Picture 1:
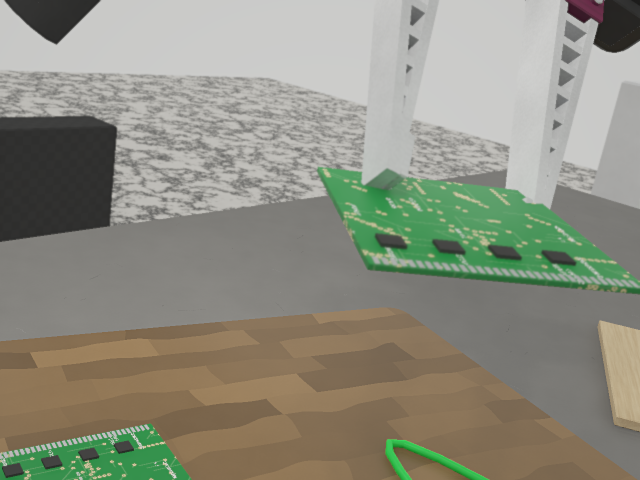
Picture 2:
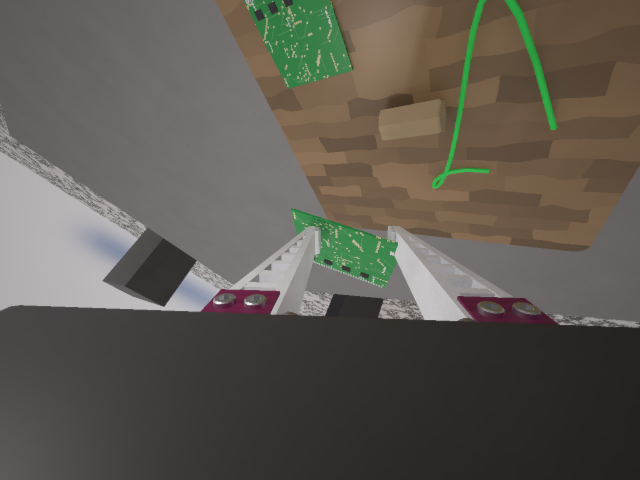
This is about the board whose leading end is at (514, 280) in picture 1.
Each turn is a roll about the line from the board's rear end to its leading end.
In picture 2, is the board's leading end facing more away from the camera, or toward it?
Away
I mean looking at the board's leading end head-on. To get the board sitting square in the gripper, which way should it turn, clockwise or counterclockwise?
Clockwise
